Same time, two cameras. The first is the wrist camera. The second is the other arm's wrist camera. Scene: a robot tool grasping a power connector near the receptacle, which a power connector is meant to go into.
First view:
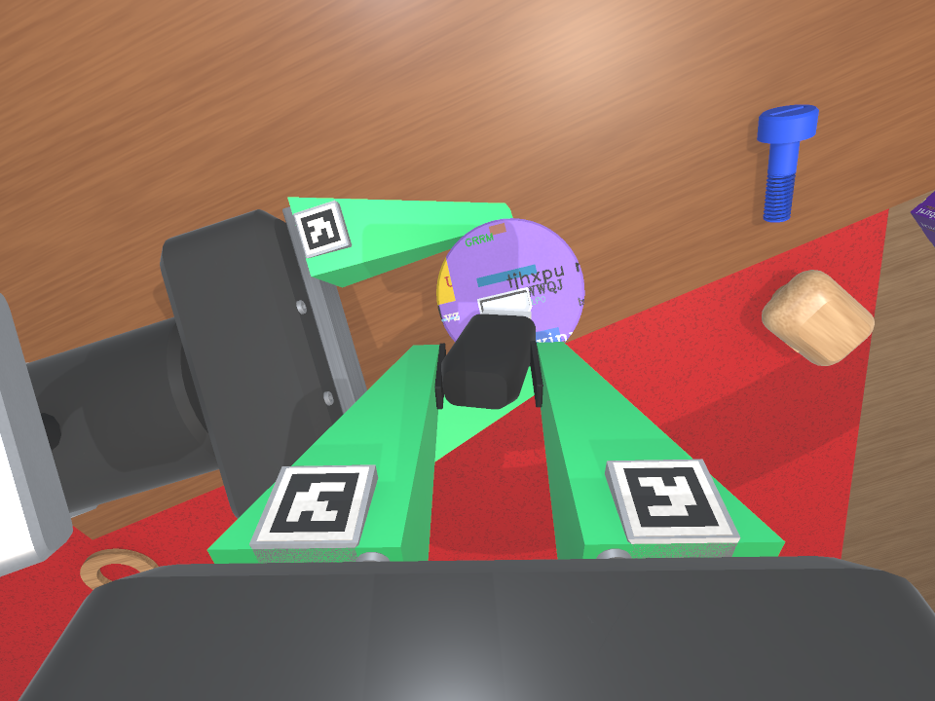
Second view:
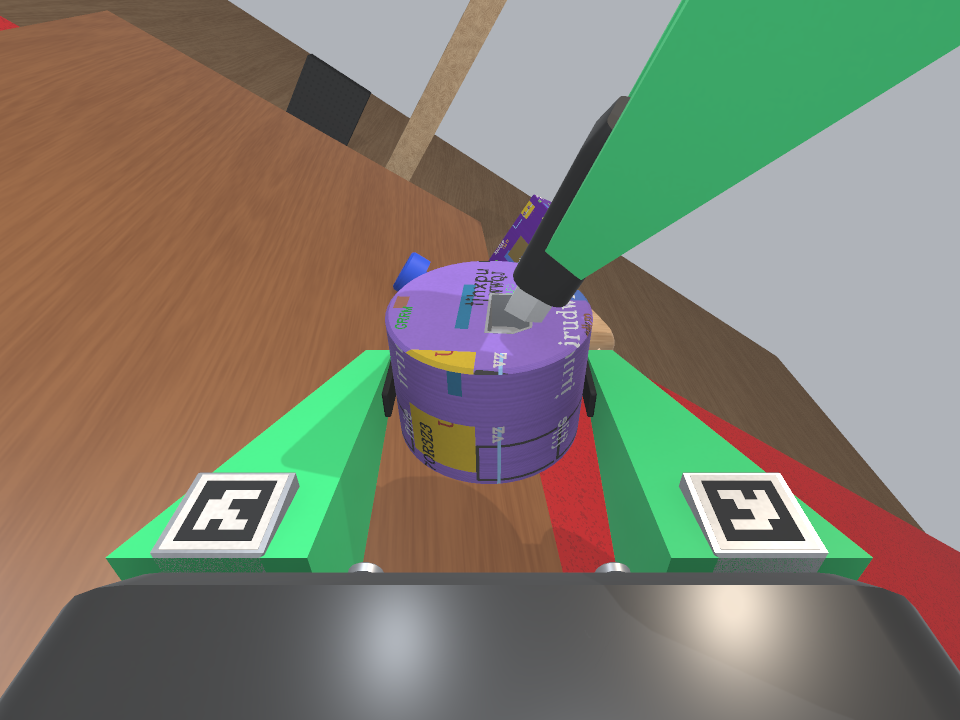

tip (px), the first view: [508, 322]
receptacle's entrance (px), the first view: [505, 308]
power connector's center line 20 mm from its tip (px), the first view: [495, 347]
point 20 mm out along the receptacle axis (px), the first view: [502, 304]
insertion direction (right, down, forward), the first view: [0.11, -0.02, 0.99]
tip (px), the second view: [530, 299]
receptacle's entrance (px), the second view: [509, 312]
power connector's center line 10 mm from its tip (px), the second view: [548, 270]
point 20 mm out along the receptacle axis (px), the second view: [511, 236]
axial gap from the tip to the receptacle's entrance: 4 mm
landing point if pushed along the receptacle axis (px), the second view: [530, 313]
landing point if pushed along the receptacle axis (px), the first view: [508, 323]
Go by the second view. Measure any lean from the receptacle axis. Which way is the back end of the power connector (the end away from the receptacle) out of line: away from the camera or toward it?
Toward it
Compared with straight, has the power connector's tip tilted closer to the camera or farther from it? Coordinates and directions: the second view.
Farther from the camera.
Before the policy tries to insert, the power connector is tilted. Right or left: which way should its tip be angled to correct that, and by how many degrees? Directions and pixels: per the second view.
Right, 21 degrees
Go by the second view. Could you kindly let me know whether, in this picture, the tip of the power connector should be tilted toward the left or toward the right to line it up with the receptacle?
The tip should be tilted toward the right.
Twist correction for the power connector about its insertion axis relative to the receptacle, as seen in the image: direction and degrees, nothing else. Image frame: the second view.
counterclockwise 15°
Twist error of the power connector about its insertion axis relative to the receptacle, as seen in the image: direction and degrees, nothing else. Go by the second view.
clockwise 15°
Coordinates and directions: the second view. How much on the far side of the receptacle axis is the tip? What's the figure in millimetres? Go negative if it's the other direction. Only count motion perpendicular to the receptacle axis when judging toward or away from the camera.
0
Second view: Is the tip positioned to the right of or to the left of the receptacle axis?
right
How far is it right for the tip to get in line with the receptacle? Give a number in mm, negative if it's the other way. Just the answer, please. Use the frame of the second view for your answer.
-5
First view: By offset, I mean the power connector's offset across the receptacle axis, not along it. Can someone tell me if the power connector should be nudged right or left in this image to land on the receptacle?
It should be nudged left.
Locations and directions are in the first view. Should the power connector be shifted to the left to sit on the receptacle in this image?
Yes
